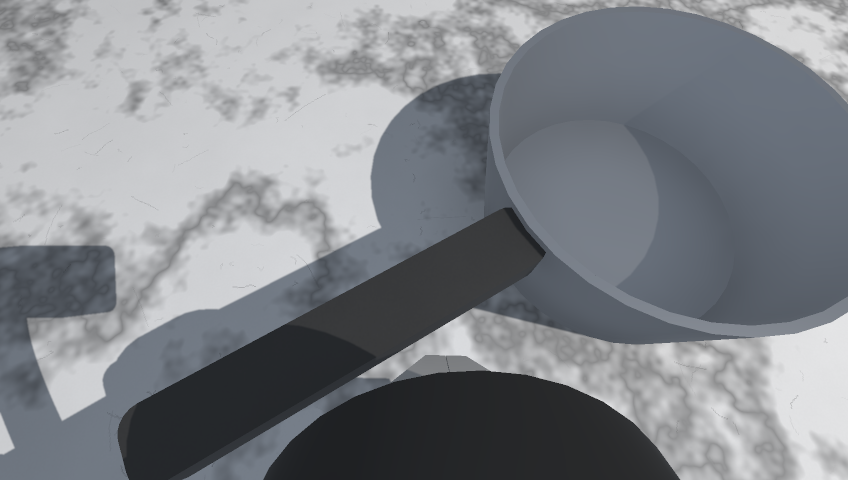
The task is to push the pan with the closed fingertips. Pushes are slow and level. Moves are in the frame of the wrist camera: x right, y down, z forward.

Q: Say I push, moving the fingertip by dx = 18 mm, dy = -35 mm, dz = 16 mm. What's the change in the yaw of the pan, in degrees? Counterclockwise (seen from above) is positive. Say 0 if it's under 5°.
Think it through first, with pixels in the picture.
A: The push goes from (445, 361) to (495, 246).
In the picture, it goes mostly up.
The center of mass is at (618, 200). Projected to the push's height, it's at (654, 162).
The push's line passes left of the center of mass.
Pushing up, left of the center of mass, turns it clockwise.
Answer: -10

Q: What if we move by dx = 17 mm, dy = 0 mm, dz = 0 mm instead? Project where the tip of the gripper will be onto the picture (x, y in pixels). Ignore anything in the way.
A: (502, 361)
